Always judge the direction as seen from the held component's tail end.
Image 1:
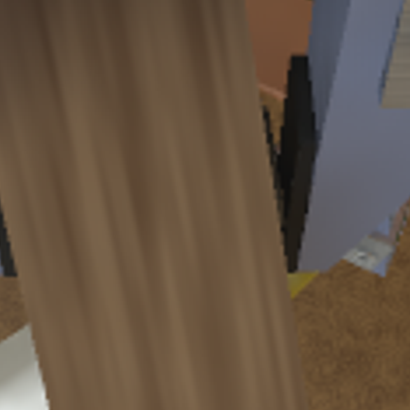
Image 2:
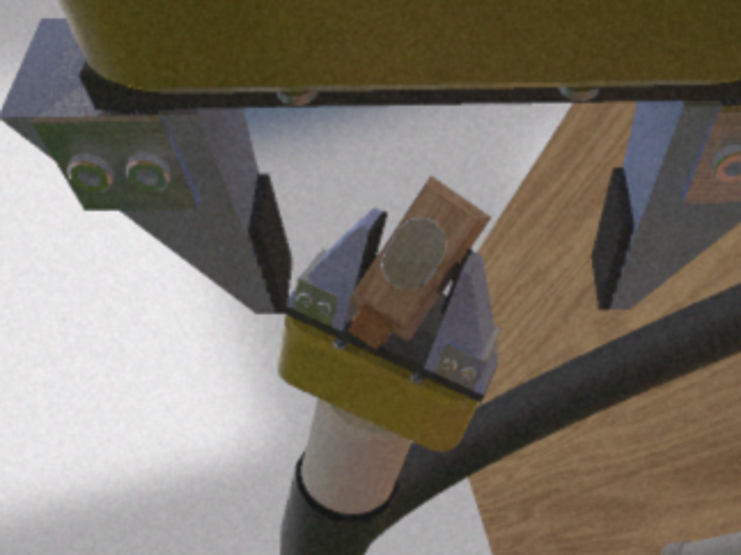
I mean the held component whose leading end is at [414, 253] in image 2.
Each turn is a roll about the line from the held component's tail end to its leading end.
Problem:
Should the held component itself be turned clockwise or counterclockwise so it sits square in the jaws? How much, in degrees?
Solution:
Clockwise, 10°
